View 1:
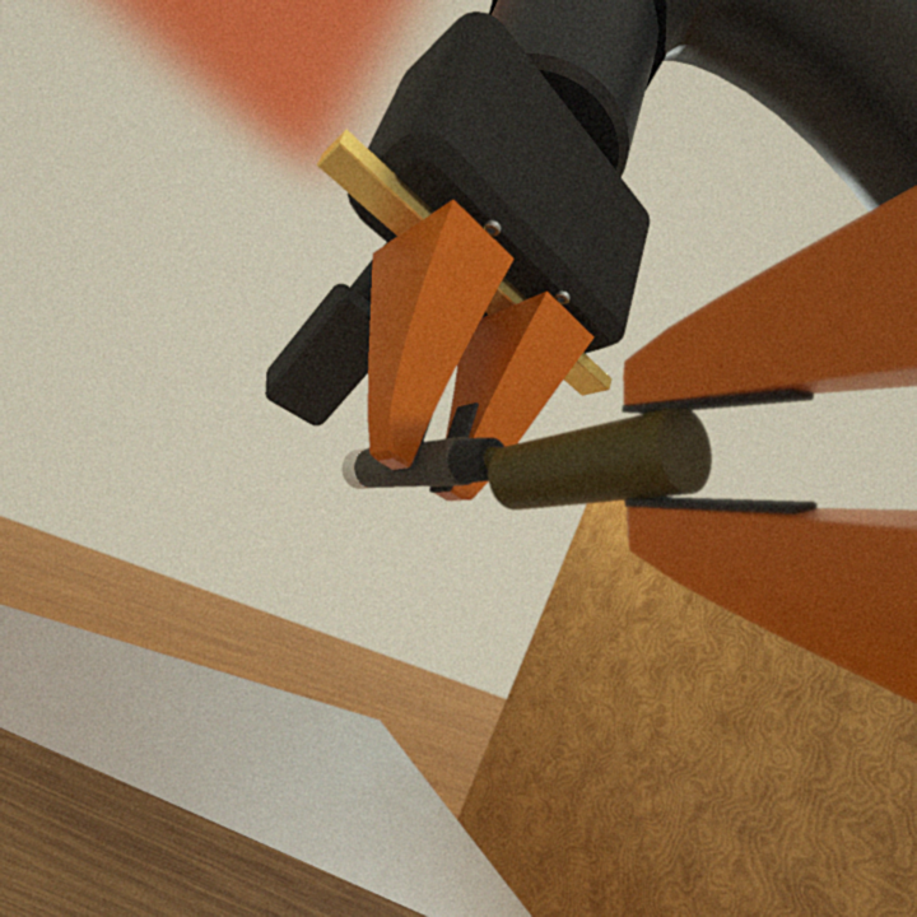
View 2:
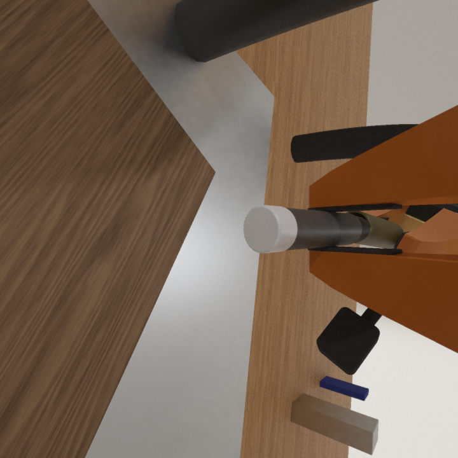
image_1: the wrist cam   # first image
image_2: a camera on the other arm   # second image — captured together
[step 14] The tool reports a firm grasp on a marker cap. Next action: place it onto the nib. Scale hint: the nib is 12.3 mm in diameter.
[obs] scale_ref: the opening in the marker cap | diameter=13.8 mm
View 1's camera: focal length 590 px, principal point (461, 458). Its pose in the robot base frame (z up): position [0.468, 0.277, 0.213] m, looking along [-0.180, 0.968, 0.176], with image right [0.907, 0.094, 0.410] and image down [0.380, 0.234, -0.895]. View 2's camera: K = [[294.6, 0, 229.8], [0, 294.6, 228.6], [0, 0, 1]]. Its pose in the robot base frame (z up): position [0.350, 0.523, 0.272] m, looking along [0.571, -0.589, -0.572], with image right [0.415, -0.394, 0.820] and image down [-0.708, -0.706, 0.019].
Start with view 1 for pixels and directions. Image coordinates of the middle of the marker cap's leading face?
(513, 477)

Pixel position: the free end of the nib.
(512, 457)

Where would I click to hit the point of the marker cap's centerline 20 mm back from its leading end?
(572, 468)

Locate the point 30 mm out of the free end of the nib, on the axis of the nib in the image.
(614, 449)

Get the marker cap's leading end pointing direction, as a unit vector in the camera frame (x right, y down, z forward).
[-0.57, 0.13, 0.81]

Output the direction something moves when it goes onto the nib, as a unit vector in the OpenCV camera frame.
[-0.64, 0.05, 0.77]

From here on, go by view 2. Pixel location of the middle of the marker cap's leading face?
(353, 226)

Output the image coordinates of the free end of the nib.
(363, 229)

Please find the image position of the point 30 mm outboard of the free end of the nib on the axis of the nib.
(384, 229)

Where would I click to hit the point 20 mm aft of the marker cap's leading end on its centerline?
(370, 230)

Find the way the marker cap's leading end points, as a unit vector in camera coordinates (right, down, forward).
[-0.73, -0.10, -0.68]

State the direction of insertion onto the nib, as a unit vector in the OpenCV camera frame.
[-0.71, 0.00, -0.71]

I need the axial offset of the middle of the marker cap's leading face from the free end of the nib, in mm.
1

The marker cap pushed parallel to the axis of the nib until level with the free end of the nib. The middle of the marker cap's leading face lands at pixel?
(352, 226)

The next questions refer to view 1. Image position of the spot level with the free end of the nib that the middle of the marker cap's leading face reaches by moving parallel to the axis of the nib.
(509, 477)

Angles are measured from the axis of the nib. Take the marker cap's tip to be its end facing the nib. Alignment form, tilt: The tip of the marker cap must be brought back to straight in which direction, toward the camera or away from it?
The tip must be brought back 4° toward the camera.

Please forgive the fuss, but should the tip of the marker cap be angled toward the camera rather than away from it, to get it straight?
Yes

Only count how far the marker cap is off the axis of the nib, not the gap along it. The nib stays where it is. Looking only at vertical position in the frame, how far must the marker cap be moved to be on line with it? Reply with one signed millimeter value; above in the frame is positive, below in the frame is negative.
+5 mm

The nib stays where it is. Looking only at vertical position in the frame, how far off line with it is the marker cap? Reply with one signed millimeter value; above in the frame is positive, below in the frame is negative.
-5 mm

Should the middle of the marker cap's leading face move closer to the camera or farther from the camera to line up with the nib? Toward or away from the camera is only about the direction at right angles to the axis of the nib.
Farther

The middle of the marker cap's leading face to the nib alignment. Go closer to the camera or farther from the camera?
Farther

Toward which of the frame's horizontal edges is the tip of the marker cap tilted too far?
Toward the bottom edge

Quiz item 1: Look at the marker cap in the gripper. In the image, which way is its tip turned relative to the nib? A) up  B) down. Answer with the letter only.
B
